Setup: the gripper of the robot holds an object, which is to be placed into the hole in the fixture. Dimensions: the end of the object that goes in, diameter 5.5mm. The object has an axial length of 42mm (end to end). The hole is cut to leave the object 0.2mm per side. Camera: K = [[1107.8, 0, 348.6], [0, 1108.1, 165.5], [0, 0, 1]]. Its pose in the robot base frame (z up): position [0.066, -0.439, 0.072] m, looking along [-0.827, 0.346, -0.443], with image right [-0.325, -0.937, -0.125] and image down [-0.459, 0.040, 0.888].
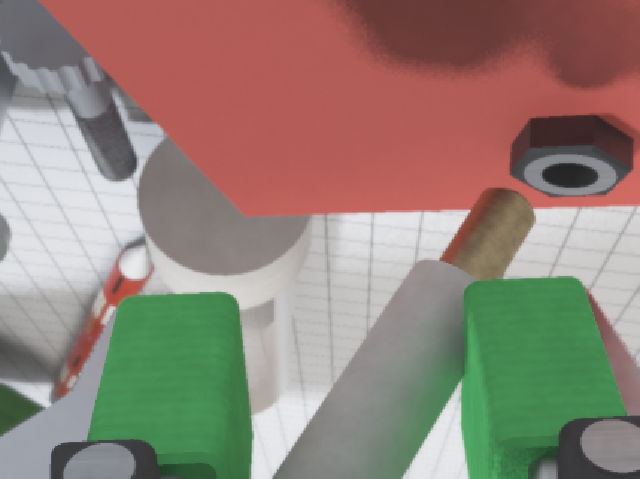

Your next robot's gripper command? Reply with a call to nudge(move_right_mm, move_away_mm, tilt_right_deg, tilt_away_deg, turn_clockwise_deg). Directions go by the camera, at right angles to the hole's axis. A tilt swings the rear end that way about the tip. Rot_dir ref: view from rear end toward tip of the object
nudge(5.4, 12.1, 23, 11, 0)
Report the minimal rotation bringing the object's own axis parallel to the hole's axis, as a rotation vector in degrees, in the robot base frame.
[21, -15, 0]
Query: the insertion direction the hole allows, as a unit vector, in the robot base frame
[0.00, 0.00, -1.00]
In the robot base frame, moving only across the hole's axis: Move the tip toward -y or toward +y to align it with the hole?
-y
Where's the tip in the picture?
[512, 201]
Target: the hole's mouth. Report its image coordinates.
[569, 175]
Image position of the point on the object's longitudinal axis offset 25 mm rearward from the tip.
[372, 423]
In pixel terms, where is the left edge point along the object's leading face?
[493, 194]
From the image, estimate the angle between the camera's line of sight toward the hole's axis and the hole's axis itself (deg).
63 deg
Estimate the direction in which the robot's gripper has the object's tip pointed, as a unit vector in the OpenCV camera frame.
[0.52, -0.70, 0.48]
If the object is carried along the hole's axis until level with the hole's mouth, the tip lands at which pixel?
[518, 115]
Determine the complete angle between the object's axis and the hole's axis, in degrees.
26 deg
